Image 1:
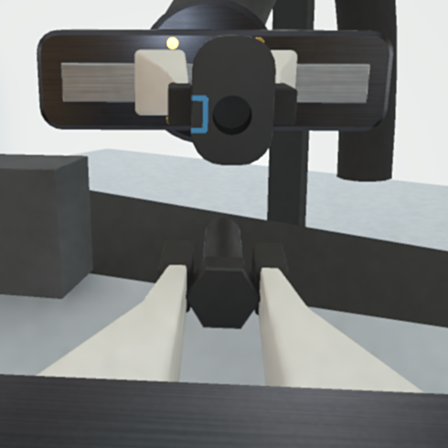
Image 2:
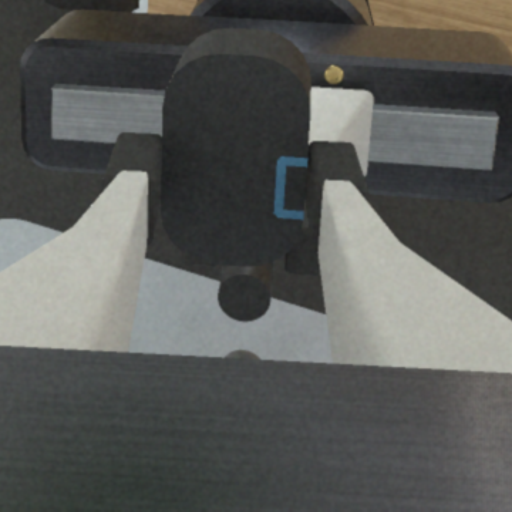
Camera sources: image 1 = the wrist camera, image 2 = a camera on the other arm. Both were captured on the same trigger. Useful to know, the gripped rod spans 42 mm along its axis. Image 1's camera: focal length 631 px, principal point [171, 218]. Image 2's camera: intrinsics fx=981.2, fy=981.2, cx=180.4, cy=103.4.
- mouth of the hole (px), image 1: [232, 115]
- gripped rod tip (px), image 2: [244, 298]
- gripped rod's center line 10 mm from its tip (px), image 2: [247, 272]
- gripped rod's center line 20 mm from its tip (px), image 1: [222, 260]
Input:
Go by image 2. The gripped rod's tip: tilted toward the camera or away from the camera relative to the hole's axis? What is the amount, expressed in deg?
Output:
0°
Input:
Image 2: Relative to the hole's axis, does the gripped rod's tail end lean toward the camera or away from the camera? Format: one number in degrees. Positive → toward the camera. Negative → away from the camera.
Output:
0
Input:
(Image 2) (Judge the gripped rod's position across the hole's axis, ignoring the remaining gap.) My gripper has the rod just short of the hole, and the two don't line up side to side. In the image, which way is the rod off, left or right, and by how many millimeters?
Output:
Right, 5 mm
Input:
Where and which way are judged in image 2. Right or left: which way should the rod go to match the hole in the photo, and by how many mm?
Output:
Left, 5 mm
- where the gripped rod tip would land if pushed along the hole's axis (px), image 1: [222, 228]
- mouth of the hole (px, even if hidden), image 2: [240, 147]
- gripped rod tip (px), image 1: [222, 234]
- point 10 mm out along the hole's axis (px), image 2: [244, 127]
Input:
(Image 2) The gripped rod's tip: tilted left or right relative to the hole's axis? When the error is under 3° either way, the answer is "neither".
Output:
neither
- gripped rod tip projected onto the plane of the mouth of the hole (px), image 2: [241, 314]
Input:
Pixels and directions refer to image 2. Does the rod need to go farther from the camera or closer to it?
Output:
Closer to the camera, by 31 mm.
